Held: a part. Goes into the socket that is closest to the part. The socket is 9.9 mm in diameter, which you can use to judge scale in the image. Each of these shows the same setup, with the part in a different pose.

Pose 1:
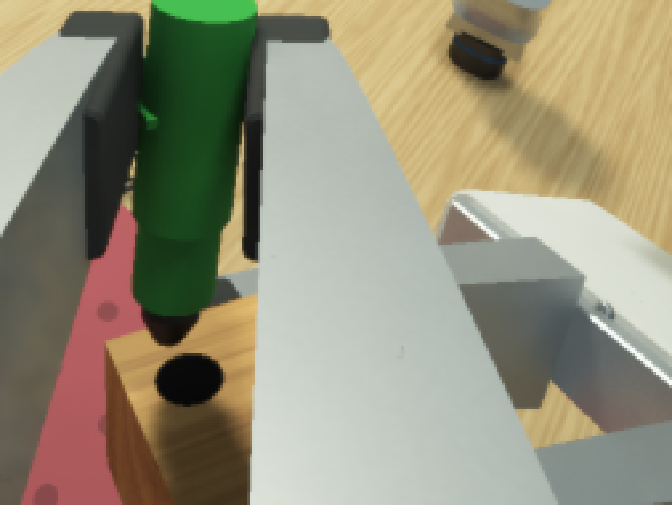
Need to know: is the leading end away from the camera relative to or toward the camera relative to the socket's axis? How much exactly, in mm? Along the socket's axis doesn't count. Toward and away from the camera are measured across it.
Away, 0.5 mm
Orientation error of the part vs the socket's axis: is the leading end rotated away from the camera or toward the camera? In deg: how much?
Away, 1 degree
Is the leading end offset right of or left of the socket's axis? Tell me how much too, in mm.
Left, 3.2 mm
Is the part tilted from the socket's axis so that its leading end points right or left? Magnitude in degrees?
Left, 6 degrees
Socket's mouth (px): [189, 378]

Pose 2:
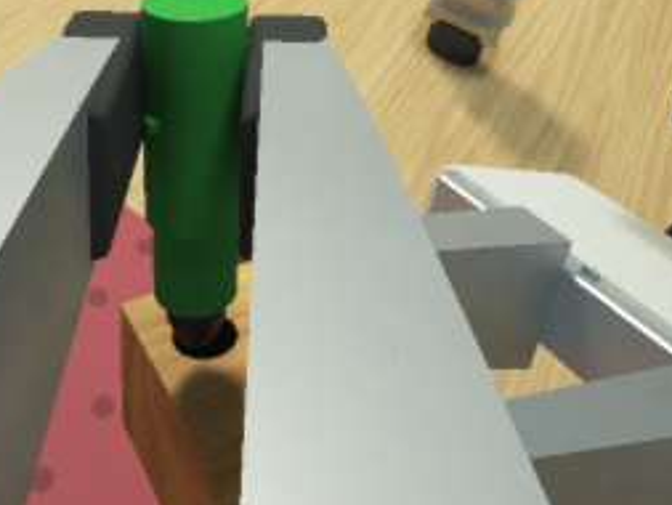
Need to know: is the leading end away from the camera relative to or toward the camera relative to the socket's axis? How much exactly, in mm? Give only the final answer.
Toward, 5.8 mm
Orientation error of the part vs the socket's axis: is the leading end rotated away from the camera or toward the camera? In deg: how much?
0 degrees
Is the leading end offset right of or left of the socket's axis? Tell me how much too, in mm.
Left, 1.3 mm
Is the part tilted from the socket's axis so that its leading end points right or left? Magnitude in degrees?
Right, 1 degree
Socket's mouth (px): [205, 335]

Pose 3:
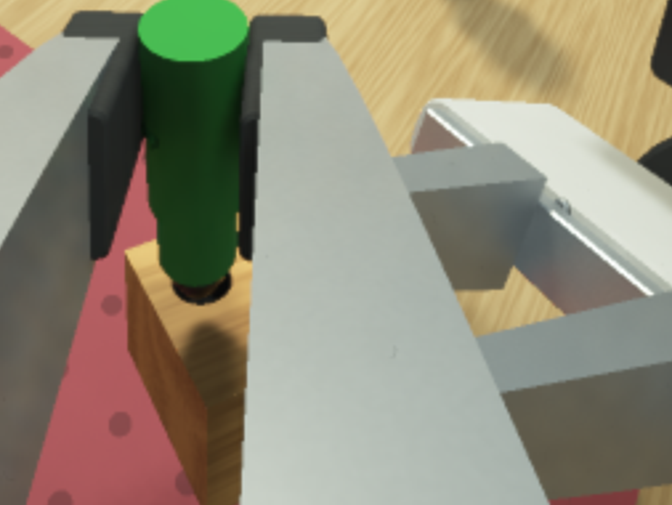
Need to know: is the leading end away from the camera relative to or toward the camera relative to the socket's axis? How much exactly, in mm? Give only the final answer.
Toward, 7.1 mm
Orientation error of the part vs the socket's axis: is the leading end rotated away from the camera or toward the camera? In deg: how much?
Away, 10 degrees
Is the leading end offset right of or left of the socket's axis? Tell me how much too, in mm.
Left, 0.6 mm
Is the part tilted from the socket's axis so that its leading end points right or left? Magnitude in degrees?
Right, 1 degree
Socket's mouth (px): [202, 281]

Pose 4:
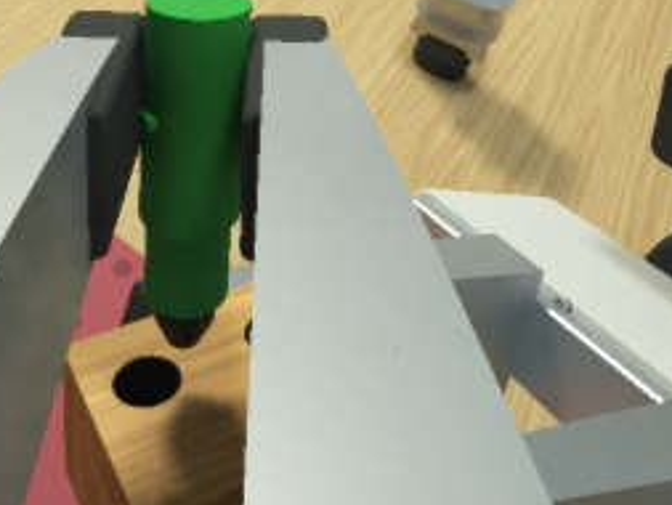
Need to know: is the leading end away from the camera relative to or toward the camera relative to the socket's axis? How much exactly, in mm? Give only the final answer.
Toward, 0.9 mm
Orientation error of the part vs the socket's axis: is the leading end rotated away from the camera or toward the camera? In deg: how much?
0 degrees
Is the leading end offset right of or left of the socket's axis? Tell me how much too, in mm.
Right, 5.4 mm
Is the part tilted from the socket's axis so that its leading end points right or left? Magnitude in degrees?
Left, 2 degrees
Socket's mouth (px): [147, 380]
